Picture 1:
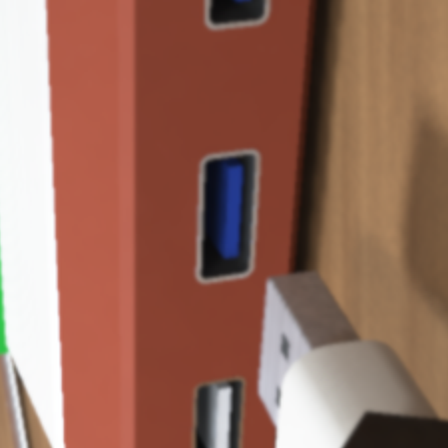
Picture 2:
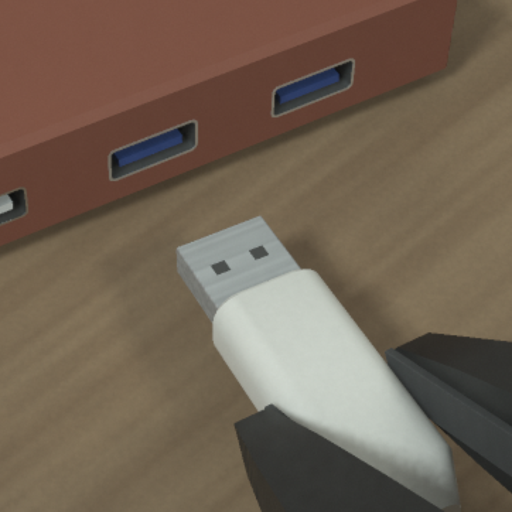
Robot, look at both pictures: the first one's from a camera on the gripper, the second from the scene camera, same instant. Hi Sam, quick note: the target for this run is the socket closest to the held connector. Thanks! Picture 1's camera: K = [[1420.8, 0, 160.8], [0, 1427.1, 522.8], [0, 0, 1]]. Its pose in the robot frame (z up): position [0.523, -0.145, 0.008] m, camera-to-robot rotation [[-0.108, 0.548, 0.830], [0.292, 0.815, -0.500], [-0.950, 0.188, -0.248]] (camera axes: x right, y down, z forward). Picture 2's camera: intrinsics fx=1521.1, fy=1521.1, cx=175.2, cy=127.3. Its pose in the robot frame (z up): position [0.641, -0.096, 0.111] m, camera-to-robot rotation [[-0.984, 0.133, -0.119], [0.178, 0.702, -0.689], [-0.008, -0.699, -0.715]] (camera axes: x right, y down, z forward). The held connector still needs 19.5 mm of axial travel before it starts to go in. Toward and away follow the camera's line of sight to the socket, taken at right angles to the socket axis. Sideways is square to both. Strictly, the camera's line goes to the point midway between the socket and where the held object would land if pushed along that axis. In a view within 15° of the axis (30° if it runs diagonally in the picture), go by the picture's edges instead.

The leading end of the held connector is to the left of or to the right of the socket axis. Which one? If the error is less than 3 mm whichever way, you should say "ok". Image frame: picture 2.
ok
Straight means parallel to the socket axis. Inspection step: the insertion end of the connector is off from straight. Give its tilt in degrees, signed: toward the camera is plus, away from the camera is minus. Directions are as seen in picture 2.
-3.9°
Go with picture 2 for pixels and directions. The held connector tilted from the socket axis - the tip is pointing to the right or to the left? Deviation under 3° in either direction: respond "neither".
neither
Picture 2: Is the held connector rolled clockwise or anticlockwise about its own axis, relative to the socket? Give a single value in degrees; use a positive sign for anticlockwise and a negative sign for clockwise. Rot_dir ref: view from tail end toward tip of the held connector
0.0
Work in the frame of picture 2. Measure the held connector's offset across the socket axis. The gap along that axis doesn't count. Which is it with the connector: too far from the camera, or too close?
Too close to the camera, 2 mm.
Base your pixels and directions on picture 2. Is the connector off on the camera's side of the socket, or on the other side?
the camera's side
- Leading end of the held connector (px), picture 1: (286, 332)
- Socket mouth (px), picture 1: (227, 217)
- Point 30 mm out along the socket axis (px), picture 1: (355, 386)
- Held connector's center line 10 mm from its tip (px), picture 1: (325, 400)
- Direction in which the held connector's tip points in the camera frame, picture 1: [-0.25, -0.64, 0.72]
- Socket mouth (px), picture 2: (153, 150)
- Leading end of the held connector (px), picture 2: (218, 242)
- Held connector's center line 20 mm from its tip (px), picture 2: (297, 353)
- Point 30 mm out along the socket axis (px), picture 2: (266, 306)
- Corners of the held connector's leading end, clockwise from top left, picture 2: (175, 246), (260, 213), (260, 238), (176, 271)
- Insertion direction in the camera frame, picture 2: [-0.47, -0.63, 0.62]
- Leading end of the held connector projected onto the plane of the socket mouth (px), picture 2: (147, 144)
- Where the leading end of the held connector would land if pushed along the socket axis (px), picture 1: (210, 228)
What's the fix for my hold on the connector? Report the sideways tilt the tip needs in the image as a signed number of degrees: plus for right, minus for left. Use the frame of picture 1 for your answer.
-3.9°
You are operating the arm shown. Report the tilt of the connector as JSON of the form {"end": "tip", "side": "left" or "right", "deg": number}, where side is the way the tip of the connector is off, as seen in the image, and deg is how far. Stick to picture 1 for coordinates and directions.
{"end": "tip", "side": "right", "deg": 3.9}
